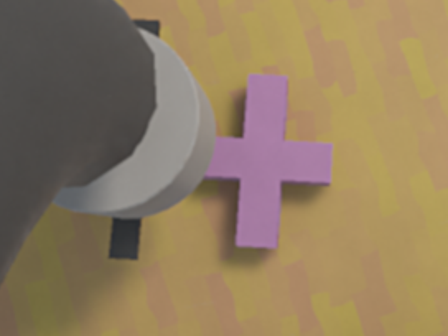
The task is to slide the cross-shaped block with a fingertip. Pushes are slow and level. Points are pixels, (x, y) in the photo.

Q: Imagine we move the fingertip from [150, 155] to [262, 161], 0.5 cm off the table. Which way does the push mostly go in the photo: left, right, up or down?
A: right

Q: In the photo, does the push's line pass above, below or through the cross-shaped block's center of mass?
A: Through it

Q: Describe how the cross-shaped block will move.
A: It slides along with almost no turn.
